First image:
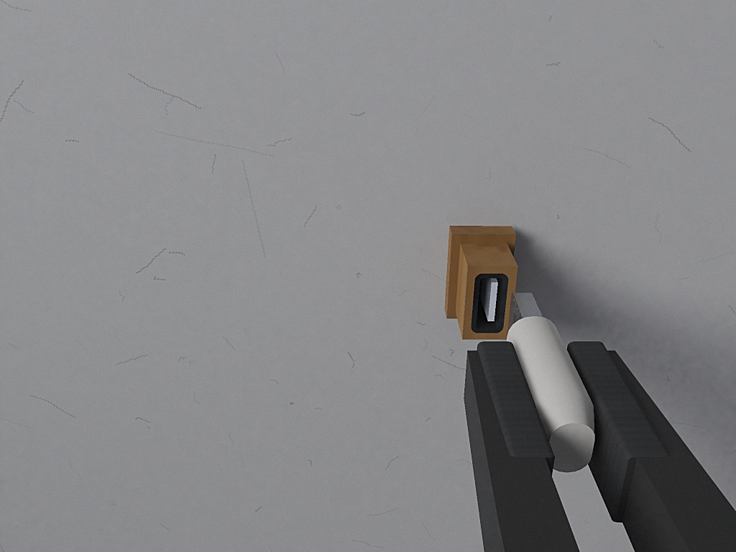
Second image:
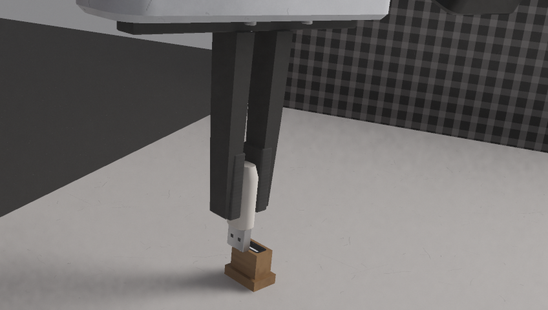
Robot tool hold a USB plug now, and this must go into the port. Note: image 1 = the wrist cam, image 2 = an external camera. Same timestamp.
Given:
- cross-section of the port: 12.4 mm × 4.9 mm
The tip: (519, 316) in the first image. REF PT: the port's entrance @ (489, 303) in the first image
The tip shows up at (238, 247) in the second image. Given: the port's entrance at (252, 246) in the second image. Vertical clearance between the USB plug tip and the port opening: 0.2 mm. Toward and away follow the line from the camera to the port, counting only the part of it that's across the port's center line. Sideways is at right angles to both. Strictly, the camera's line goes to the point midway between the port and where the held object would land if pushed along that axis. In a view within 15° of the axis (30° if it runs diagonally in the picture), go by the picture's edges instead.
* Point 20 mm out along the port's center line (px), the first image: (506, 353)
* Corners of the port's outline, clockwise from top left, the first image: (480, 278), (503, 278), (498, 328), (475, 328)
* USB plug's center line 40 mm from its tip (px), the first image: (565, 434)
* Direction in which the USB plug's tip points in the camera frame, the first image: [0.01, -0.44, 0.90]
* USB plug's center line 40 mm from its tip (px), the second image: (244, 170)
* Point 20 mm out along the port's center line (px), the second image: (255, 209)
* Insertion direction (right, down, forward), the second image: [-0.09, 0.95, 0.31]
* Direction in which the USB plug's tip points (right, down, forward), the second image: [-0.10, 0.95, 0.30]
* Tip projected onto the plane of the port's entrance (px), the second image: (238, 247)
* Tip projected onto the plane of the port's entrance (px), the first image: (518, 316)

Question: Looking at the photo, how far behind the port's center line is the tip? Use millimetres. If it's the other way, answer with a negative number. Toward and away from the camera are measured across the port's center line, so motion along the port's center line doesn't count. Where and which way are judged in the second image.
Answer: -2.5

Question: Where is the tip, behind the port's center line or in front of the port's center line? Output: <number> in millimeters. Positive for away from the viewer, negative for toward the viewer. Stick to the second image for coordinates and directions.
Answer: -2.5

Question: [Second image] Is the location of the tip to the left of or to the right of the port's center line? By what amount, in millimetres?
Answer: Left, 6.9 mm
